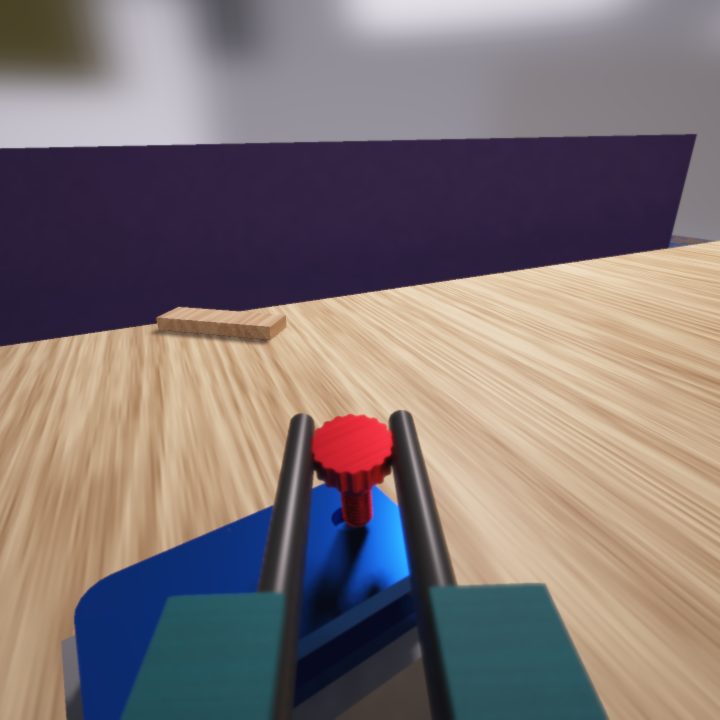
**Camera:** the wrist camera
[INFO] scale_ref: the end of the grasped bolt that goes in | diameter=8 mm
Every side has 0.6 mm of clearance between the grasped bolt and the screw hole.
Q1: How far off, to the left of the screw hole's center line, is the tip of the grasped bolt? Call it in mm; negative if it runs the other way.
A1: -2.3
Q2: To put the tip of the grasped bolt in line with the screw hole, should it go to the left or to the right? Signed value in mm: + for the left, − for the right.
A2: 2.3
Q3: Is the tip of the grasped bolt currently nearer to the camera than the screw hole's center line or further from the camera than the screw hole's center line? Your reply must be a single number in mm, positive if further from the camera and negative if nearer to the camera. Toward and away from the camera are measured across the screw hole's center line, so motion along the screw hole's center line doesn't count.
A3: -1.7
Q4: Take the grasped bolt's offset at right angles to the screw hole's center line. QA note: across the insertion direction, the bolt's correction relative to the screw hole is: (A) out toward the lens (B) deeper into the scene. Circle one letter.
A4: B
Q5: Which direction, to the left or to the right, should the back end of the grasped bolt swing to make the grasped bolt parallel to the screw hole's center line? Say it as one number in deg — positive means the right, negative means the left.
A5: 1.9
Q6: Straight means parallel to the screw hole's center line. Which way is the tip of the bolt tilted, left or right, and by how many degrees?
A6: Right, 1.9 degrees
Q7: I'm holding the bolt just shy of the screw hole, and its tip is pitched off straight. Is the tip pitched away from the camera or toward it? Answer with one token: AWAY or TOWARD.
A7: AWAY
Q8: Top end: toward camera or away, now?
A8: toward
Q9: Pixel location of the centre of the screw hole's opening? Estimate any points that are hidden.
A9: (348, 517)
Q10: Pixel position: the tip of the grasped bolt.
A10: (357, 514)
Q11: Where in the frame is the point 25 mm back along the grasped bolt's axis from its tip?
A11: (352, 445)
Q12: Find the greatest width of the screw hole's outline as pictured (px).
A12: 34 px
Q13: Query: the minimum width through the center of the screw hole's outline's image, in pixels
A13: 25 px
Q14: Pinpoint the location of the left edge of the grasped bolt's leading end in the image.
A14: (342, 515)
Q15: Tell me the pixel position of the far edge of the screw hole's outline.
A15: (348, 505)
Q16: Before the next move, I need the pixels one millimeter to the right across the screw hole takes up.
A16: 3.8
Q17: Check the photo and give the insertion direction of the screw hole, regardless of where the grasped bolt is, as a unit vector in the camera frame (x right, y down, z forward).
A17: [0.03, 0.91, 0.41]
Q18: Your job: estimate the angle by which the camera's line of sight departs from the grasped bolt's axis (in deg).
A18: 37.5°
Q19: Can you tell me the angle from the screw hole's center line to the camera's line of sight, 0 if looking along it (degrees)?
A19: 47.2°
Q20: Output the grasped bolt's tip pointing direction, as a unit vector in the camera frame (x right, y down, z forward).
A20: [0.06, 0.82, 0.56]
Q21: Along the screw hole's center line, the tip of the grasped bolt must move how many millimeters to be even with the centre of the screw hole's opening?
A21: 2.4 mm
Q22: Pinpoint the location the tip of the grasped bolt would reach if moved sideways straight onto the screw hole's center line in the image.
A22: (348, 510)
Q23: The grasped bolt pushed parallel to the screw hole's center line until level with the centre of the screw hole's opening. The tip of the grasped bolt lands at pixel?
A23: (357, 522)
